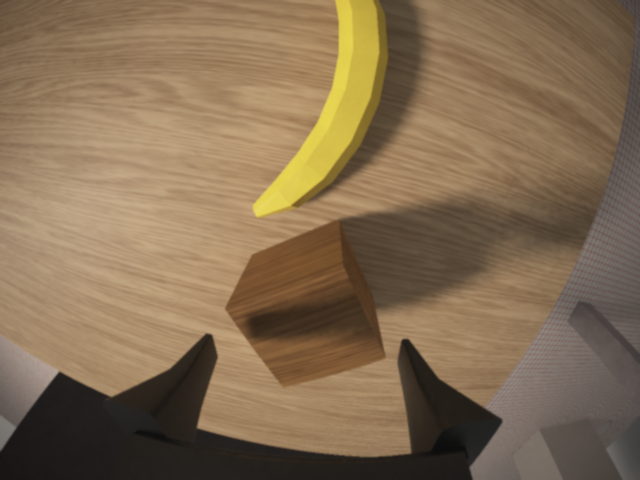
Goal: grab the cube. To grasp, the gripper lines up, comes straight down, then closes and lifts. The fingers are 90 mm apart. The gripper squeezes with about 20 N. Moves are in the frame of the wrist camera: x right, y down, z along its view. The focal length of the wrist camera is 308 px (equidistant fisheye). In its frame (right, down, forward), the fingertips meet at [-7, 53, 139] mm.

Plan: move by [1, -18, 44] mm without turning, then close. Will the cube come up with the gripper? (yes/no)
yes
